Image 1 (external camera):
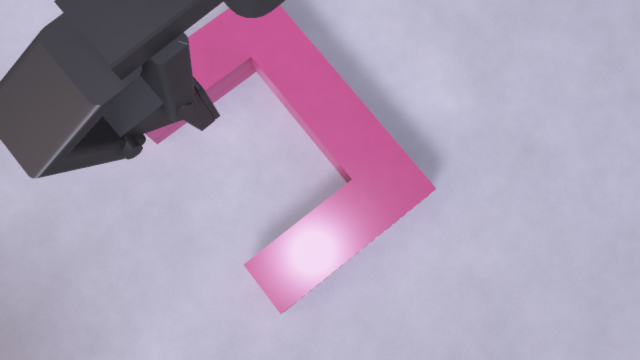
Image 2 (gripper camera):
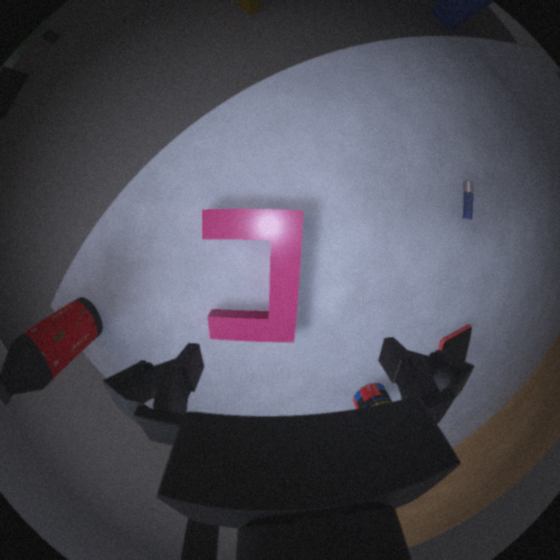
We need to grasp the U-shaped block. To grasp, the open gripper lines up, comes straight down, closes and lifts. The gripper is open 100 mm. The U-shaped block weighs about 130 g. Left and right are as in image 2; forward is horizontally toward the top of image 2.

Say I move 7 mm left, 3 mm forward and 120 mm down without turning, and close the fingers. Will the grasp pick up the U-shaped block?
Yes
